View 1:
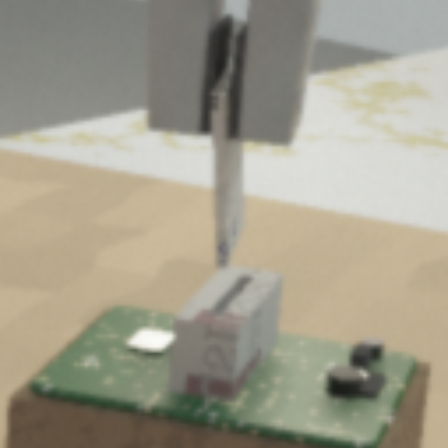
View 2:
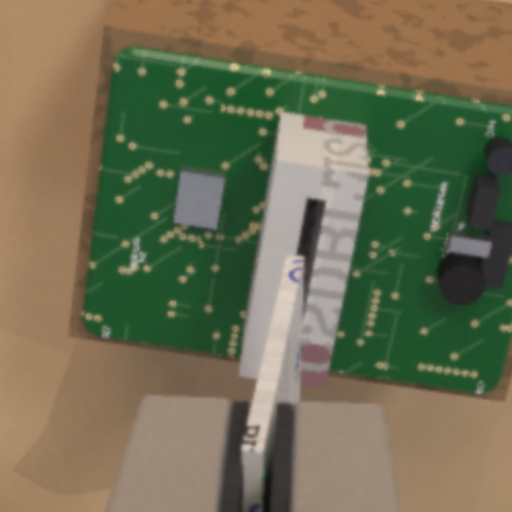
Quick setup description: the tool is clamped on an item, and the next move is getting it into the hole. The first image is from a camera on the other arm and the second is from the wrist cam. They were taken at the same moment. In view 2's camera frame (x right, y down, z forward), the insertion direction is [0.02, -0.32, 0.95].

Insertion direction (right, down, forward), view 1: [-0.10, 0.97, 0.23]
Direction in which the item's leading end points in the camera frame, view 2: [0.12, -0.36, 0.93]
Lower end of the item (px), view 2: (293, 335)
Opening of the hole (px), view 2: (301, 278)
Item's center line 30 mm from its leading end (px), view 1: (227, 88)
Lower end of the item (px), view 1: (230, 247)

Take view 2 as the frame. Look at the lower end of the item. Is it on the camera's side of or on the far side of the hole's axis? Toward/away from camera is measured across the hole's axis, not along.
Far side
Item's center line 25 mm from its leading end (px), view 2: (262, 489)
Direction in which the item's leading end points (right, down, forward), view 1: [0.00, 0.97, 0.26]
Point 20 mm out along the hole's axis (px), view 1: (240, 191)

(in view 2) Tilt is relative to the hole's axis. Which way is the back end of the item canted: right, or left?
It's canted left.

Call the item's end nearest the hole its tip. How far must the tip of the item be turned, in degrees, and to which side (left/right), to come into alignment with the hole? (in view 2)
6 degrees, left
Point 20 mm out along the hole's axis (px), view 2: (297, 378)
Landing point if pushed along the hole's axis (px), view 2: (295, 289)
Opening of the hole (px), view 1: (231, 294)
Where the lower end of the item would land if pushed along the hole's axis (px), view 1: (226, 297)

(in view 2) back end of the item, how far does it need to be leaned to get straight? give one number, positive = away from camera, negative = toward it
-2°

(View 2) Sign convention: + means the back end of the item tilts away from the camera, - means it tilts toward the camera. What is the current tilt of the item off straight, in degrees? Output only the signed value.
+2
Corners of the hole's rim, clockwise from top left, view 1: (241, 274), (254, 276), (220, 316), (206, 313)
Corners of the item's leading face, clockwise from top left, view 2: (287, 254), (304, 255), (299, 411), (283, 409)

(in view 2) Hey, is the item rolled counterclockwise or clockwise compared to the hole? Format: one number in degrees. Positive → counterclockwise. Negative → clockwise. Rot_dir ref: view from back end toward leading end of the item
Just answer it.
+8

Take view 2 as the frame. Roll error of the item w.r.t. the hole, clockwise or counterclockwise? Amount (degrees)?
Counterclockwise, 8°
